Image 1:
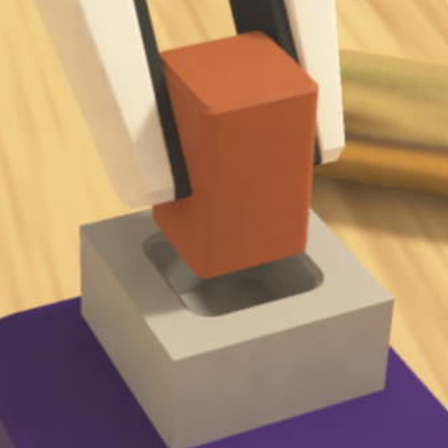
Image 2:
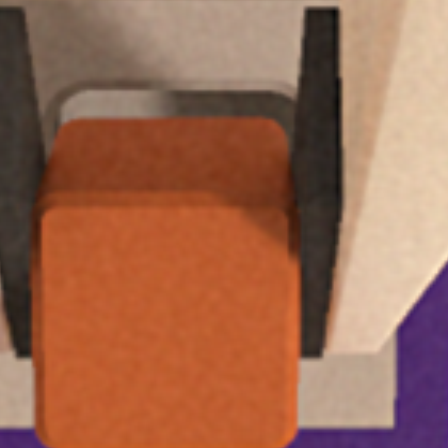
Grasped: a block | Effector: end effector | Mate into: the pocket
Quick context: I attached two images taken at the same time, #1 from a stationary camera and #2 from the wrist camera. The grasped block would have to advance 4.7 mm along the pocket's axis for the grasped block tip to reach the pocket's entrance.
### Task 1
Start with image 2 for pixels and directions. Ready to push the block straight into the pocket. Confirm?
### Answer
Yes. It's lined up and straight, so slide it straight in.

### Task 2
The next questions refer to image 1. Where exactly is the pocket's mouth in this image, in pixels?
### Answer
[231, 261]

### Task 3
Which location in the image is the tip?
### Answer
[228, 235]

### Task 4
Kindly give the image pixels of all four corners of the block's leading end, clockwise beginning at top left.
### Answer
[155, 219], [252, 195], [303, 253], [201, 279]

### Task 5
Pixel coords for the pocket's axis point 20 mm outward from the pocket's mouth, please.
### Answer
[236, 148]

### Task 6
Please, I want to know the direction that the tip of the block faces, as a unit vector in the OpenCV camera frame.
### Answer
[0.00, 0.83, 0.56]

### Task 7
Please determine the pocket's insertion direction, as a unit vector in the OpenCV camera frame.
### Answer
[0.00, 0.83, 0.56]

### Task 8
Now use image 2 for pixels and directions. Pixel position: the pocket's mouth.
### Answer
[180, 218]

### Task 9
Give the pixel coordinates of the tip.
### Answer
[171, 229]

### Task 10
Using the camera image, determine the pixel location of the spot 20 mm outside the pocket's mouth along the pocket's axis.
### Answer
[178, 279]

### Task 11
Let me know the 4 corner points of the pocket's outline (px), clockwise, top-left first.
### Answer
[52, 92], [308, 92], [305, 340], [57, 340]

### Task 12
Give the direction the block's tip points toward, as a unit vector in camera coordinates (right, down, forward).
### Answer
[0.00, -0.28, 0.96]

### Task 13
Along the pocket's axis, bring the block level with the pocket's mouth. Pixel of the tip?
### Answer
[172, 216]

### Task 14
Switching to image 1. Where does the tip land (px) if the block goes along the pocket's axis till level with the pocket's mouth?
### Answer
[227, 261]
